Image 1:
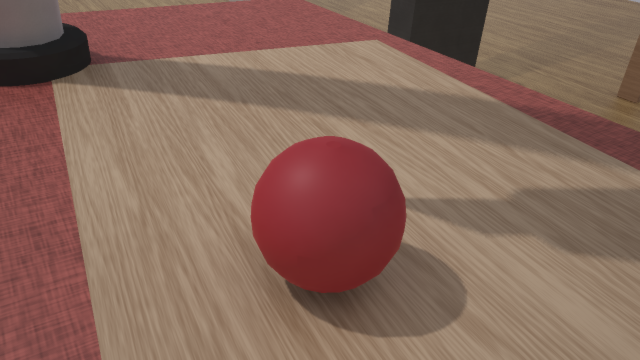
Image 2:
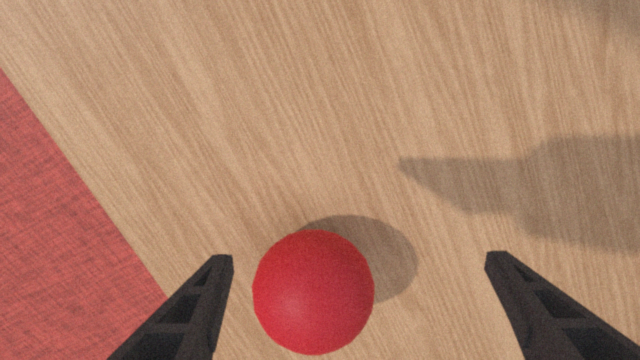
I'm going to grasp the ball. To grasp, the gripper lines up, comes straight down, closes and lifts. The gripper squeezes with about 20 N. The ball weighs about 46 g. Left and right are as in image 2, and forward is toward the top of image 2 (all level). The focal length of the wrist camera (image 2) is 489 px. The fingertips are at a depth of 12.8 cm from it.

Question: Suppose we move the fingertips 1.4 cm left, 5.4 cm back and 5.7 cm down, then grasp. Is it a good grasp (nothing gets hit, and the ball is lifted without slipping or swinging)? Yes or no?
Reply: Yes

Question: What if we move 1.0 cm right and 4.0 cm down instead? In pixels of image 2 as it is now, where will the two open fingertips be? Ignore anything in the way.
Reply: [280, 191] and [477, 188]

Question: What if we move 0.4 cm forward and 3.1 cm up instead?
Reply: [208, 339] and [535, 335]

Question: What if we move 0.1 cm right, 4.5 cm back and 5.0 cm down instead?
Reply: [263, 279] and [430, 277]
